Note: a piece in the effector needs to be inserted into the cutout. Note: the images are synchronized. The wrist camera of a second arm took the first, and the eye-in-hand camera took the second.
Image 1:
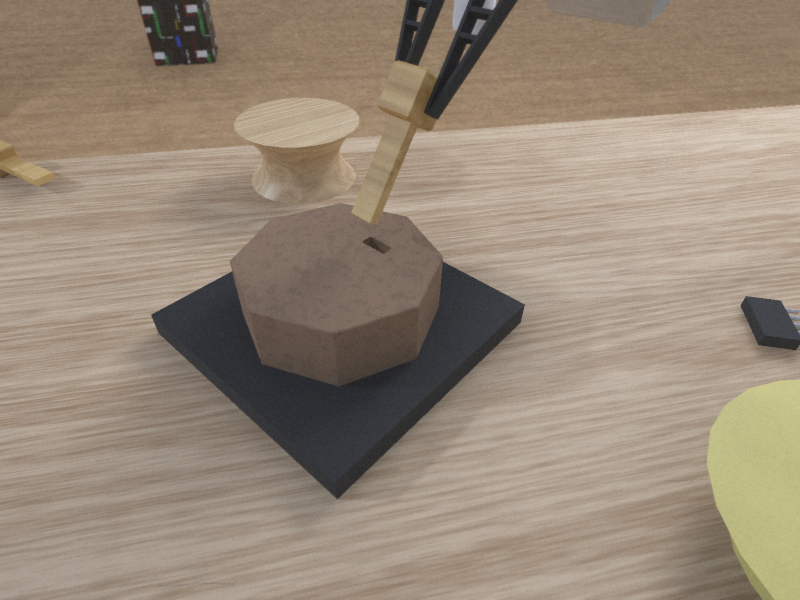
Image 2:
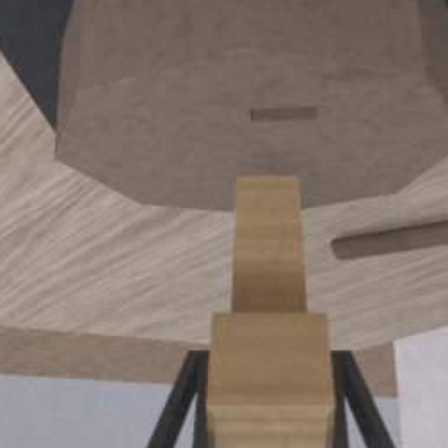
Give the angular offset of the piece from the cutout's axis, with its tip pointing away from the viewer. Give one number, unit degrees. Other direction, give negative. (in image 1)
-25

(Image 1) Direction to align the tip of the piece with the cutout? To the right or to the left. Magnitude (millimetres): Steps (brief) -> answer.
Tip at [363, 219], cutout at [376, 244]
Gap along the axis ≈ 12.4 mm
Pushed straight in, it lands at [364, 245]
Its miss has a component of 12.2 px to the left
Scale that way ≈ 2.44 px/mm
Offset = 12.2 / 2.44 = 5.0 mm
So: 5.0 mm right

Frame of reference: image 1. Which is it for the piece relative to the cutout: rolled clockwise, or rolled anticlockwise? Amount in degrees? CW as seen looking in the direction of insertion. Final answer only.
4 degrees clockwise

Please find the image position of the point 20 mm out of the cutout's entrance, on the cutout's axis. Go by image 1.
[376, 202]

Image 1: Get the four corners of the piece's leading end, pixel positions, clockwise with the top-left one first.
[350, 212], [357, 214], [377, 225], [369, 223]

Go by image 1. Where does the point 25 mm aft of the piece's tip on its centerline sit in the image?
[388, 158]

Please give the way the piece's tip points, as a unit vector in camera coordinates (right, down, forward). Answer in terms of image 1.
[-0.39, 0.89, 0.24]

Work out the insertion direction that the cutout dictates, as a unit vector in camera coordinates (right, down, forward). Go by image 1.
[-0.02, 0.75, 0.66]

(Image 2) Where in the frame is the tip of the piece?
[267, 185]

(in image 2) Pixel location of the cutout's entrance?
[283, 114]

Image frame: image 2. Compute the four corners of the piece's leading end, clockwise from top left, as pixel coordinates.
[236, 175], [299, 175], [298, 195], [236, 195]

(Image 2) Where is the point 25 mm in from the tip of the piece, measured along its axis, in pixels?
[268, 277]

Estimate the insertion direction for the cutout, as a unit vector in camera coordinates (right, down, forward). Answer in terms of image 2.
[-0.03, -0.92, 0.40]

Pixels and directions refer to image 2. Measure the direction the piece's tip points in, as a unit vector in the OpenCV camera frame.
[0.00, -0.53, 0.85]

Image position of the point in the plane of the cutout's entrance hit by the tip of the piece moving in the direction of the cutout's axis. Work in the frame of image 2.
[265, 122]

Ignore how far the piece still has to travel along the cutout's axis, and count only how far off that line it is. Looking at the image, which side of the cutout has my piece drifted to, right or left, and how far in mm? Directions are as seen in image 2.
Left, 3.4 mm
